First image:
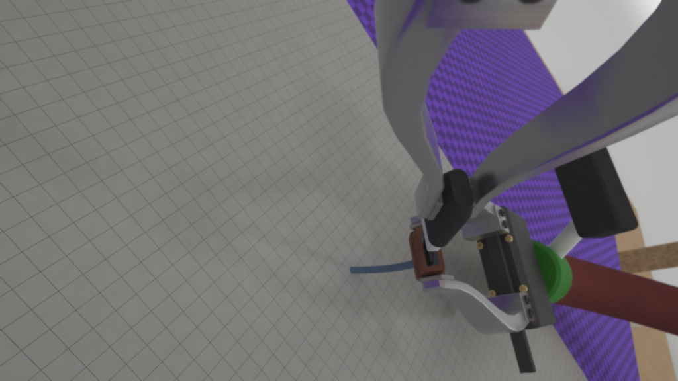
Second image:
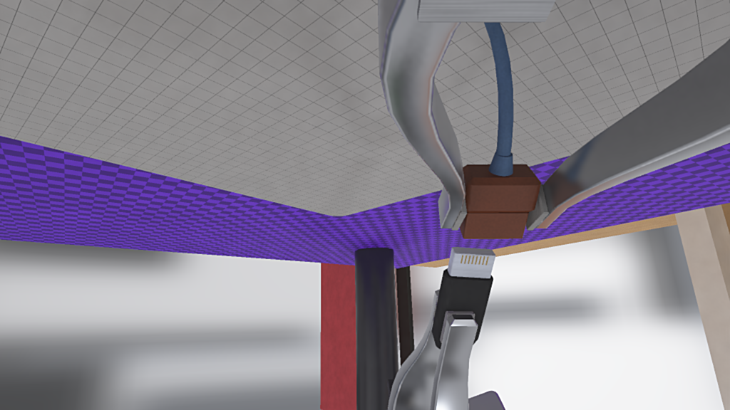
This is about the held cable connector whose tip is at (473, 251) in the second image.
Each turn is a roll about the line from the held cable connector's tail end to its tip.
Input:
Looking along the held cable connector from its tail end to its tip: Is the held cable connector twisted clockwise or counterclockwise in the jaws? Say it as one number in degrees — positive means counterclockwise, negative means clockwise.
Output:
3
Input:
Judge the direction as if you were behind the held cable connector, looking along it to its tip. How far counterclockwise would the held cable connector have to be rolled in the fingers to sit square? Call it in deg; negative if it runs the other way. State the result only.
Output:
-3
